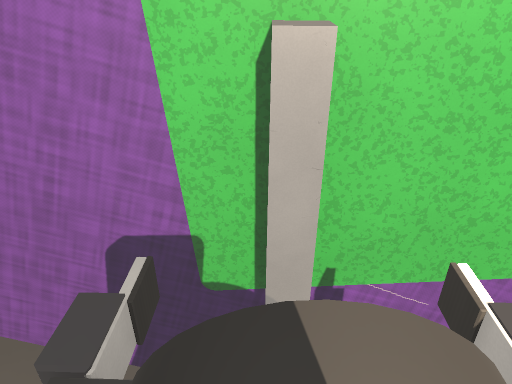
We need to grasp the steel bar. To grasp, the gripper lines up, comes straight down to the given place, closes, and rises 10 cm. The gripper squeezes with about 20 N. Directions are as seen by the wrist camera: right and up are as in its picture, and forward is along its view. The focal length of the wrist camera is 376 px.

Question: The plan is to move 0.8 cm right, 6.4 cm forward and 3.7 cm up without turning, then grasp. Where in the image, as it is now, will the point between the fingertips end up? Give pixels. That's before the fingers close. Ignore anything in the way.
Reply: (299, 179)

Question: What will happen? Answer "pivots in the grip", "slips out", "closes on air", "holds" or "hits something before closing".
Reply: holds

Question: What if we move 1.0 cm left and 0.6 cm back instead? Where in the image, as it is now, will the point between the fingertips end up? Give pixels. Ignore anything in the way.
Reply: (268, 284)

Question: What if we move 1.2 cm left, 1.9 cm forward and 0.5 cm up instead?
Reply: (262, 256)
